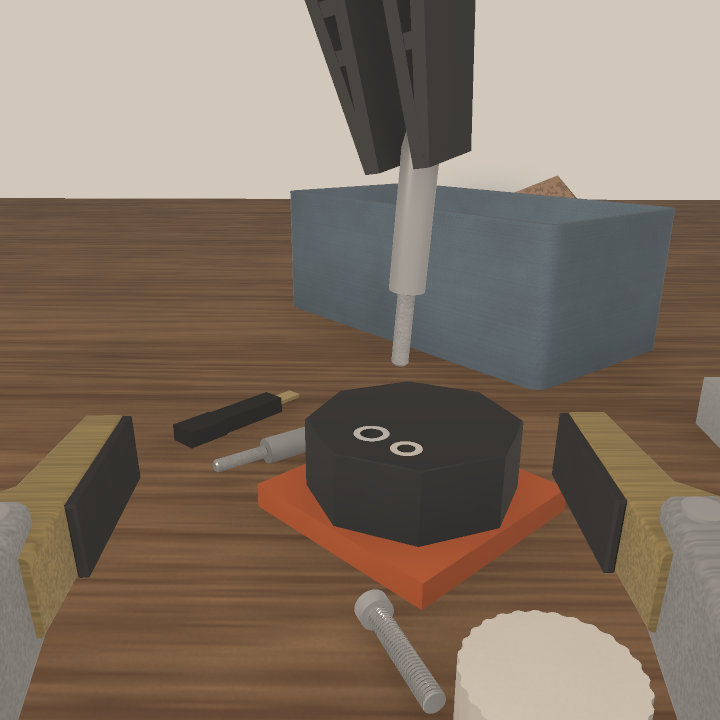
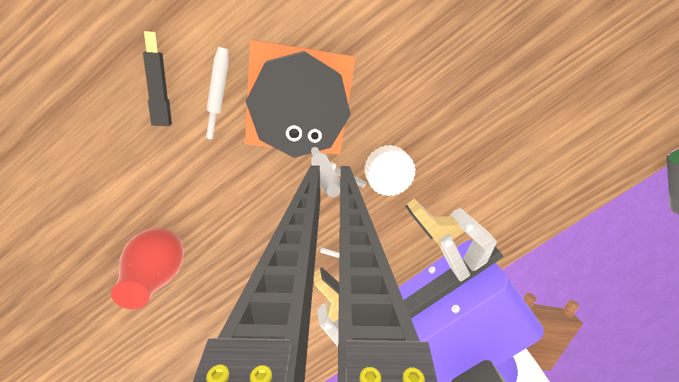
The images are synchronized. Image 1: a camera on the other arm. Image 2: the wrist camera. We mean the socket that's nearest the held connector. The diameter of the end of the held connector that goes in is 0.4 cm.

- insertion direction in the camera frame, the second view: [-0.13, -0.41, 0.90]
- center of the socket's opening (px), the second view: x=314, y=135
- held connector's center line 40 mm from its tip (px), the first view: x=416, y=191
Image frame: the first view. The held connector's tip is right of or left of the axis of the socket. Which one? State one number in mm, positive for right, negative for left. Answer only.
-2
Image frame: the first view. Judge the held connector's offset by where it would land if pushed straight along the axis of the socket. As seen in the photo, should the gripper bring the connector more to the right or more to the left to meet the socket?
It should bring it more to the right.
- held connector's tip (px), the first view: x=399, y=364
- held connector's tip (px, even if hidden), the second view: x=314, y=150
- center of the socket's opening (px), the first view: x=406, y=448
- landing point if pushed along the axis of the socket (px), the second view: x=312, y=138
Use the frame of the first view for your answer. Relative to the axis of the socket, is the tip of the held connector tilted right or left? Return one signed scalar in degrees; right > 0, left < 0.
-4
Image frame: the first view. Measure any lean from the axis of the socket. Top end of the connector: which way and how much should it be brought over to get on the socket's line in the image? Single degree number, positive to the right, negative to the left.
-4°
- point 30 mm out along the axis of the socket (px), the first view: x=409, y=332
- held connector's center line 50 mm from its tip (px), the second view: x=331, y=185
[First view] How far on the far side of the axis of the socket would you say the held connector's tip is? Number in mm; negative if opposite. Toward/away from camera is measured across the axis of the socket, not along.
-1
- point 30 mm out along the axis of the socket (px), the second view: x=318, y=151
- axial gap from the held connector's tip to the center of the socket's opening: 22 mm
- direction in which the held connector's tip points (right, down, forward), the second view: [-0.20, -0.39, 0.90]
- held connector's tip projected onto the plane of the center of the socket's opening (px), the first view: x=397, y=449
